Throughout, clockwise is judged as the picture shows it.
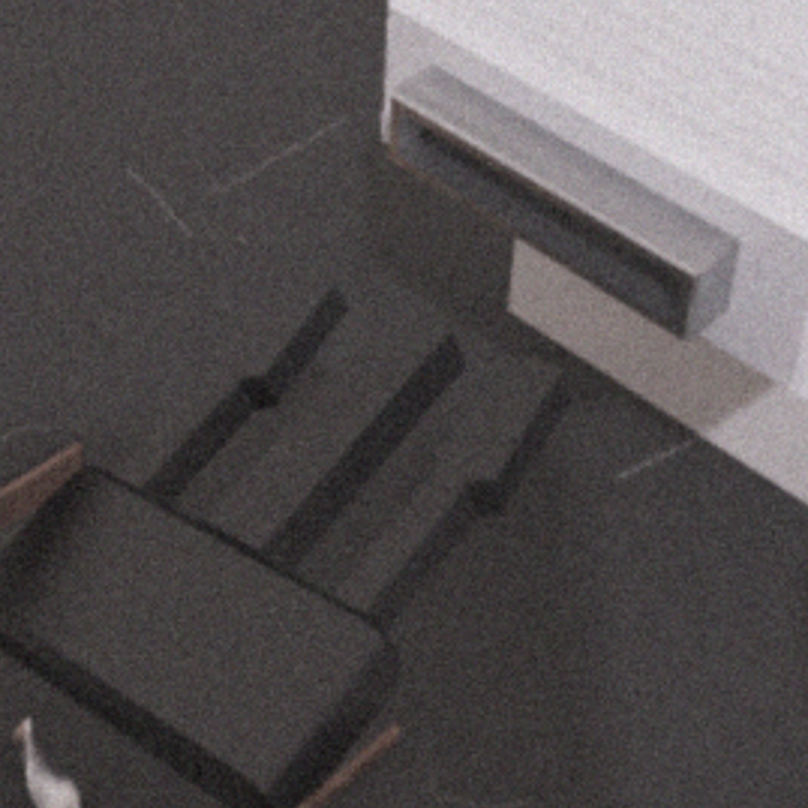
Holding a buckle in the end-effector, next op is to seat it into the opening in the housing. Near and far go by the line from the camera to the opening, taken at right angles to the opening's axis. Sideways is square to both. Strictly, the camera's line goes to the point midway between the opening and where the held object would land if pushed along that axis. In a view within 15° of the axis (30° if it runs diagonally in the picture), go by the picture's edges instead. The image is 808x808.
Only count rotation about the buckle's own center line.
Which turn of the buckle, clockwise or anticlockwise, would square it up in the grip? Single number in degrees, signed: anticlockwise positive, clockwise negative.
-17
